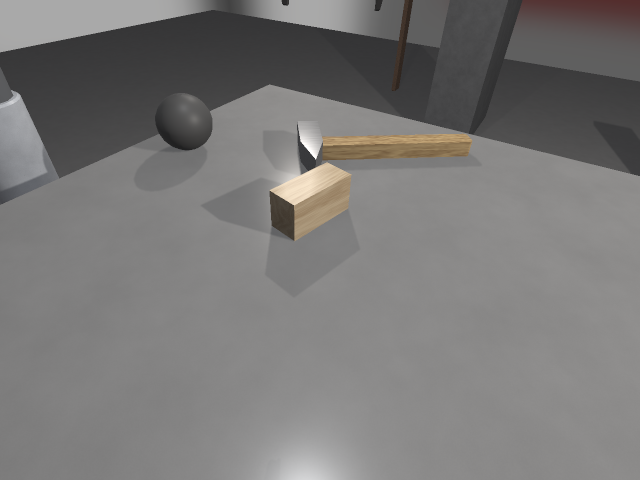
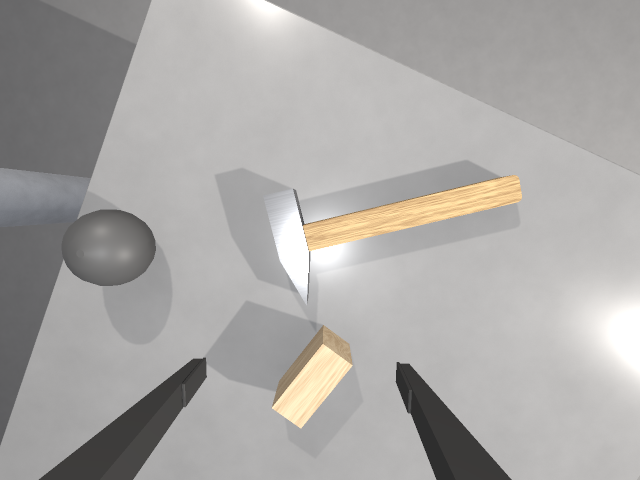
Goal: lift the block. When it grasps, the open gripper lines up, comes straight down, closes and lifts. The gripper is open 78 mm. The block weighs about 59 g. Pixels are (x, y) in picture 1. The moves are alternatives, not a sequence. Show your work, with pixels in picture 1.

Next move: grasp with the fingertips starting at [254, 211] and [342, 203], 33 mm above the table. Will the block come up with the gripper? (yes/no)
Way in: clear.
The fingers overlap it by 7 mm from their tips.
They meet a corner or a slope.
That's too steep for friction to hold.
Answer: no

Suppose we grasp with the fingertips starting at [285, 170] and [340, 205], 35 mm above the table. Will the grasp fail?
Way in: clear.
The fingers overlap it by 5 mm from their tips.
Width at the pads: 32 mm
Once gripped, the pads press on it head-on.
Weight: about 59 g
Center of mass: [311, 200], 1 mm horizontally from the middle of where it's gripped
The pads can hold that.
Answer: No

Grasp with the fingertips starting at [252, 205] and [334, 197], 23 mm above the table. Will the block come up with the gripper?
Way in: a finger hits the block at [335, 179].
Answer: No

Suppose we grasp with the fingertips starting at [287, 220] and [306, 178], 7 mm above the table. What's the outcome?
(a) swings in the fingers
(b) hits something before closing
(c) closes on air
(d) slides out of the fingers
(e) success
Way in: a finger hits the block at [282, 190].
Answer: b

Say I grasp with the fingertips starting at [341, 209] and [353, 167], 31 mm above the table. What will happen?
Way in: clear.
The fingers overlap it by 9 mm from their tips.
They meet a corner or a slope.
That's too steep for friction to hold.
Answer: It slips out as the fingers close.
